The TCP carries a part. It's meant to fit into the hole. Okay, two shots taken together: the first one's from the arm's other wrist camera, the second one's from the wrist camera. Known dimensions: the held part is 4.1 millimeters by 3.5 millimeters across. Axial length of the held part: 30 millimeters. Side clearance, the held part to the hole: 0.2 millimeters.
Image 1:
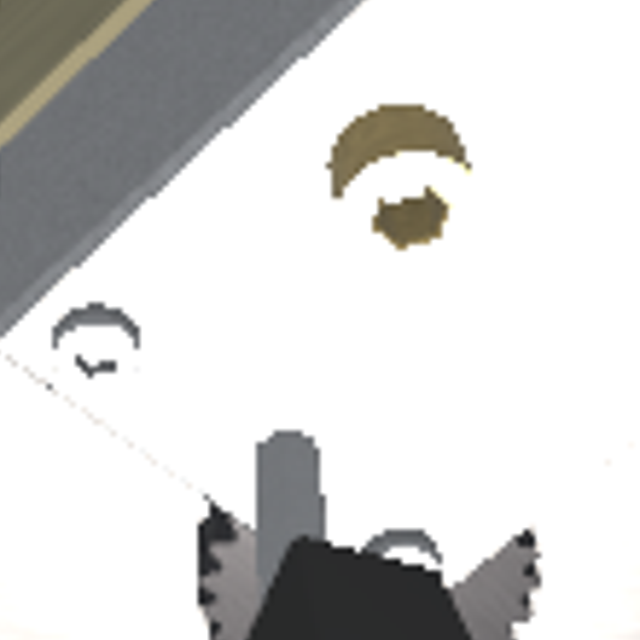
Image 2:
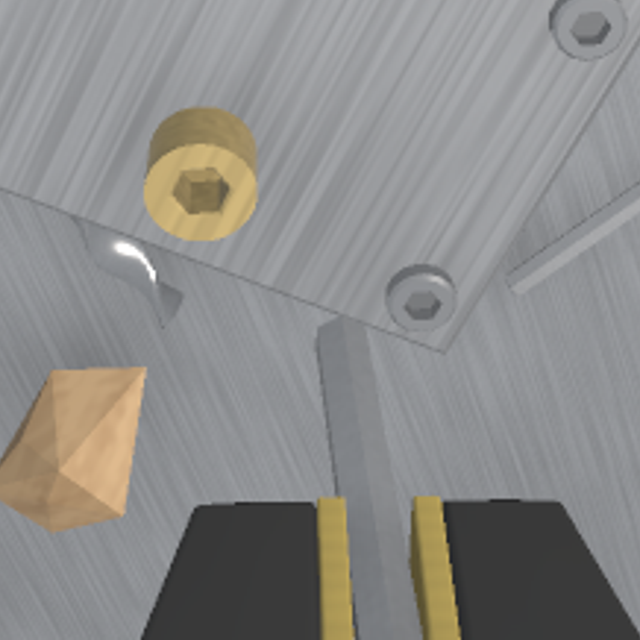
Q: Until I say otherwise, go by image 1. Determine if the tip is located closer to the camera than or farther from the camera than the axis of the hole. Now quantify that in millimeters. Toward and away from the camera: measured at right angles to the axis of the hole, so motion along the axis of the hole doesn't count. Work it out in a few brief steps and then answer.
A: Image 1: tip at x=287, y=450, hole at x=411, y=216
Image 2: tip at x=340, y=335, hole at x=200, y=193
Let g be the gap along the axis, d the offset away from image 1's camera, and s the offset to the right in image 1
s ≈ -9.6 mm
In image 1 it looks 10.8 mm out along the axis: 0.57 g + 0.82 d + 0.06 s = 10.8
In image 2 it looks 9.6 mm out along the axis: 0.54 g - 0.46 d - 0.7 s = 9.6
Solving: g = 10.8 mm, d = 6.4 mm
Answer: Farther, 6.4 mm
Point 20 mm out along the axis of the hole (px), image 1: x=471, y=442
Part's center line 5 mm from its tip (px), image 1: x=291, y=516
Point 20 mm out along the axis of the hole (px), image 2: x=191, y=363
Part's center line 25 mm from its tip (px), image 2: x=387, y=632
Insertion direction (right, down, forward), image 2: [-0.05, -0.38, 0.92]
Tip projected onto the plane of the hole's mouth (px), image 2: x=332, y=247
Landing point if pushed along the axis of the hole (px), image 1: x=271, y=331
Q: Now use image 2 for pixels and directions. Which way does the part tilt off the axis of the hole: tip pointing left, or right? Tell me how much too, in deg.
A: Left, 3°
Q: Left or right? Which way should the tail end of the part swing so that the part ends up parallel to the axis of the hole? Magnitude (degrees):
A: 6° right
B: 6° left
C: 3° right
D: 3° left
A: D
